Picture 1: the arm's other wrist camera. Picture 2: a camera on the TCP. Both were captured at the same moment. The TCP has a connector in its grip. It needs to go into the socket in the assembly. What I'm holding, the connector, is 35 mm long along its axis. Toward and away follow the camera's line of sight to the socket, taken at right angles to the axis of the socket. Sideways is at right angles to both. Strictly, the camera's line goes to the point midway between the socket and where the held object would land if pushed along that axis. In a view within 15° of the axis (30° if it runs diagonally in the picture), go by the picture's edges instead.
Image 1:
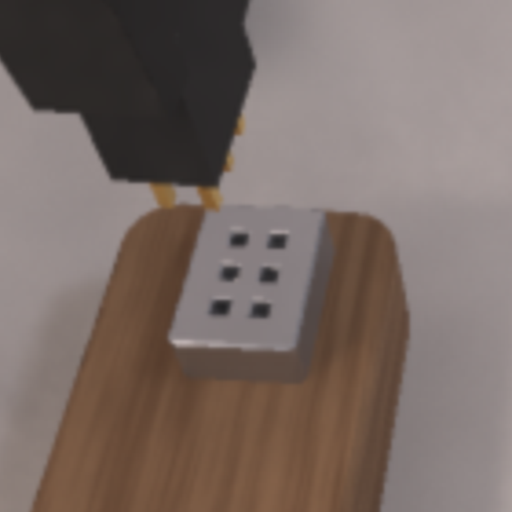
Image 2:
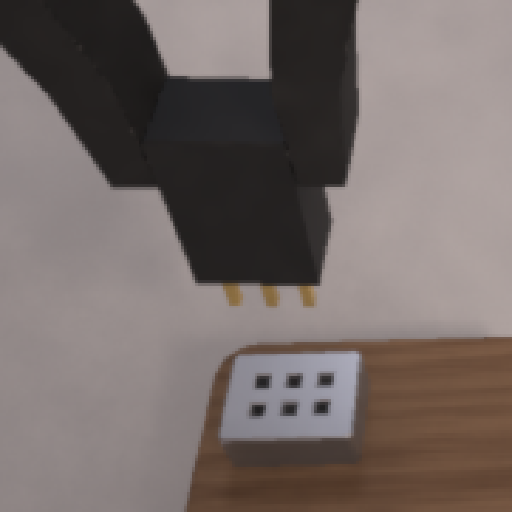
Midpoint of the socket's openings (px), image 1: [249, 272]
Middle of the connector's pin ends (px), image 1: [203, 164]
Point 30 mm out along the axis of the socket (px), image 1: [198, 125]
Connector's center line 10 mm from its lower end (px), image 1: [182, 110]
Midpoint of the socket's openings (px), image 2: [291, 394]
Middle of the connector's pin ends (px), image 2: [276, 287]
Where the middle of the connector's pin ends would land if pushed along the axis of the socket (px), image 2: [313, 388]
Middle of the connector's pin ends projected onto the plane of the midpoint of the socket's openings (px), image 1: [250, 296]
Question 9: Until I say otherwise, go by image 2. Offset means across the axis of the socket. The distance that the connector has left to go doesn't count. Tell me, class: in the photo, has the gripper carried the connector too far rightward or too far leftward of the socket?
It has carried it too far rightward.
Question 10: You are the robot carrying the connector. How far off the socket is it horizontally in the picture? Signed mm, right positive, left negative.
+4 mm
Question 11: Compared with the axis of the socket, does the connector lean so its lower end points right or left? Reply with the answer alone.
Left
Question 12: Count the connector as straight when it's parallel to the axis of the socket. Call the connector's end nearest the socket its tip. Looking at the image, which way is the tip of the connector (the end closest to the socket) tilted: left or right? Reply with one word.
left
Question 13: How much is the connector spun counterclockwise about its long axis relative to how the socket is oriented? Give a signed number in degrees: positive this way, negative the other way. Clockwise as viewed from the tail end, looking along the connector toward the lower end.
-2
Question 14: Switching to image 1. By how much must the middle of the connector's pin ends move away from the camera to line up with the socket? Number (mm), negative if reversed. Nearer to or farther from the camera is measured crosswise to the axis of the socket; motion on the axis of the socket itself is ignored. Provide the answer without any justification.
+3
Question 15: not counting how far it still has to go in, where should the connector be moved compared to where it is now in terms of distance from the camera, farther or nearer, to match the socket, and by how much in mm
farther, 3 mm
